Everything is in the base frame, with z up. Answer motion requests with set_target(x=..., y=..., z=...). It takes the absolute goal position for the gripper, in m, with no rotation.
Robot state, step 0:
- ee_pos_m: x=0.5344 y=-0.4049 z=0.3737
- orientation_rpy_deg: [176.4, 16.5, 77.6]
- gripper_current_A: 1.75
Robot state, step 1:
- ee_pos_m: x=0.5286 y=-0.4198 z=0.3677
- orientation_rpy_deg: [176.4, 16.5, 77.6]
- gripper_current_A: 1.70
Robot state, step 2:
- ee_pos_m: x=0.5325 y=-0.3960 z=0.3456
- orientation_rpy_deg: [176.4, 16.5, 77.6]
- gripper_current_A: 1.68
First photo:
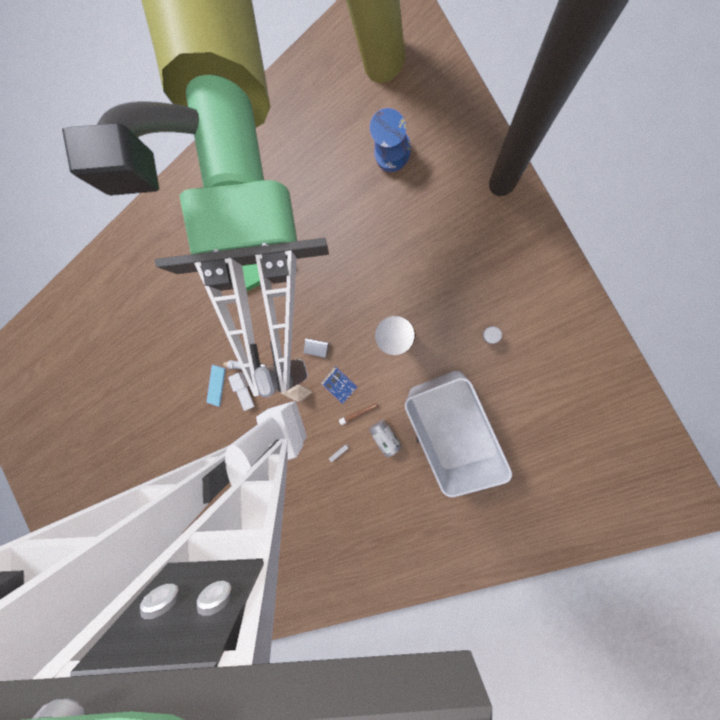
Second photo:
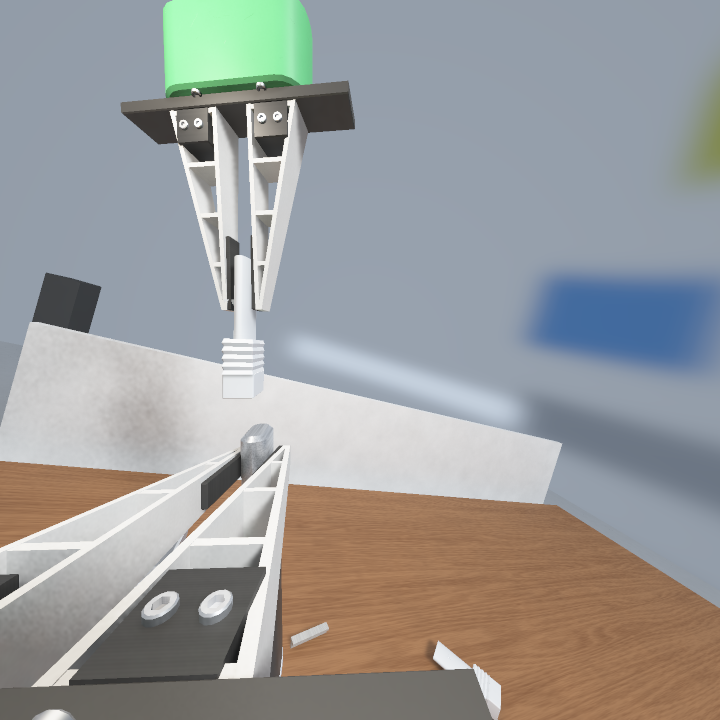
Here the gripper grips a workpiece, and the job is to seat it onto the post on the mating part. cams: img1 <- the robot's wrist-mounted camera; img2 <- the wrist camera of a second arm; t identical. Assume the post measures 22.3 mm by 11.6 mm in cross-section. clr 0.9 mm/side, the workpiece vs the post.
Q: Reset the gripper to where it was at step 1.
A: set_target(x=0.5286, y=-0.4198, z=0.3677)

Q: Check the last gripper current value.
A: 1.68 A

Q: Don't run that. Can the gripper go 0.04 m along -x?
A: set_target(x=0.4925, y=-0.3960, z=0.3456)
